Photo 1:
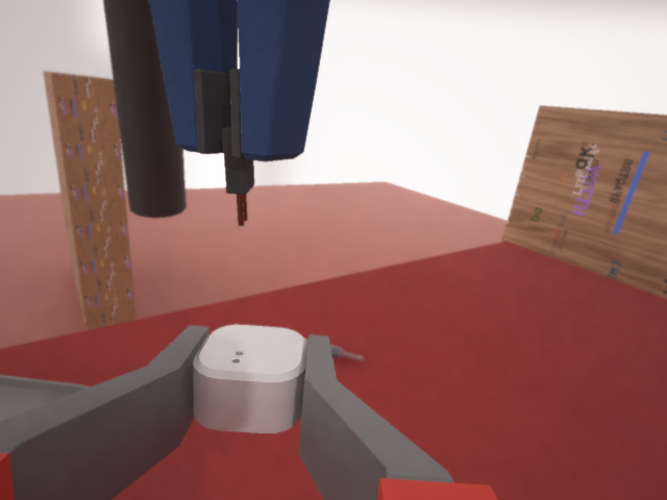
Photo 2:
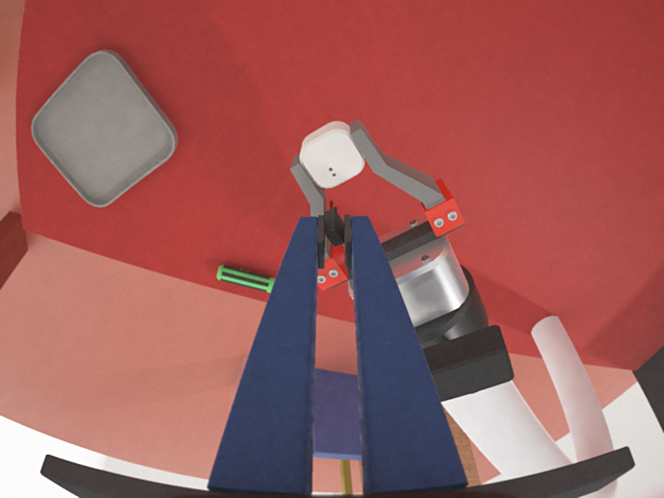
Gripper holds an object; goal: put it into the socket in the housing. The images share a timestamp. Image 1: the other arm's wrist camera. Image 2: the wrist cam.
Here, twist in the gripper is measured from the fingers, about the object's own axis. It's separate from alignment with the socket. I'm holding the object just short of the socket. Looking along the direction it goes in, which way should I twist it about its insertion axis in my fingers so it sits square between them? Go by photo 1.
Clockwise

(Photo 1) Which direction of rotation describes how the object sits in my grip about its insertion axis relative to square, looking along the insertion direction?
Counterclockwise

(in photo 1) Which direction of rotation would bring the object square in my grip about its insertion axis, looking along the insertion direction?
Clockwise

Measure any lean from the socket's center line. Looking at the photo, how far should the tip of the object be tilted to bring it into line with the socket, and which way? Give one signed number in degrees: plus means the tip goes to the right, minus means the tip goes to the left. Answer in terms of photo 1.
-4°

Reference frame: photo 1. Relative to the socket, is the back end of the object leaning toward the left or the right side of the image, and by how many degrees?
Toward the left side, 4 degrees

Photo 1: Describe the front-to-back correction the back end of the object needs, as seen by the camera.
Leaning away from the camera

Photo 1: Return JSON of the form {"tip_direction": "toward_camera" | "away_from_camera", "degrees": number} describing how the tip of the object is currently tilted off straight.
{"tip_direction": "away_from_camera", "degrees": 6}
